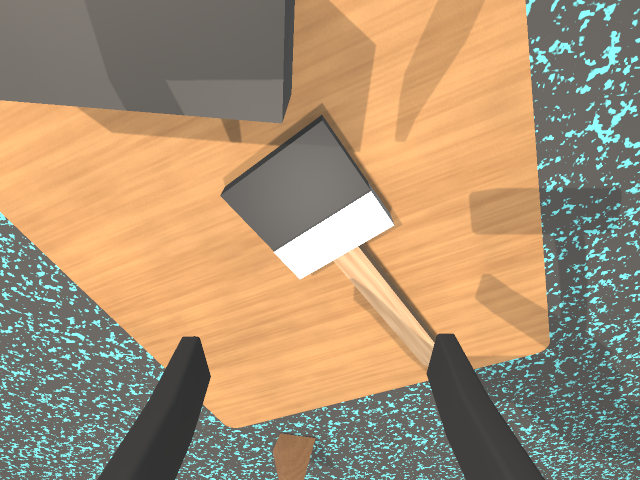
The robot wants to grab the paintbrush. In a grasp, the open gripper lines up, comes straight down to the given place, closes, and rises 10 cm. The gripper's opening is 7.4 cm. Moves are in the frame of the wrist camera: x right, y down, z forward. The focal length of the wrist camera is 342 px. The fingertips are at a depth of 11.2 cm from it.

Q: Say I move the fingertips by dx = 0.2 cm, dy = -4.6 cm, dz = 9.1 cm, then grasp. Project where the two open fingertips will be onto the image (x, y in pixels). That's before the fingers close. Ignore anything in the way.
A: [260, 227] and [385, 226]

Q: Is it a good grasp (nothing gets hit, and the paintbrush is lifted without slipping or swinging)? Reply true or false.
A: false

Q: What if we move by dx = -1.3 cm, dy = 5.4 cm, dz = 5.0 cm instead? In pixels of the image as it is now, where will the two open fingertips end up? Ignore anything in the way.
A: [214, 434] and [370, 432]

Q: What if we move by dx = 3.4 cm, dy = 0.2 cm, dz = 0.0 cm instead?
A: [308, 363] and [533, 360]

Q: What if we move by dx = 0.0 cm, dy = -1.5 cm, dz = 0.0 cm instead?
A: [205, 312] and [431, 309]

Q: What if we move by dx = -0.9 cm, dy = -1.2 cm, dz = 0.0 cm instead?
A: [178, 321] and [403, 318]
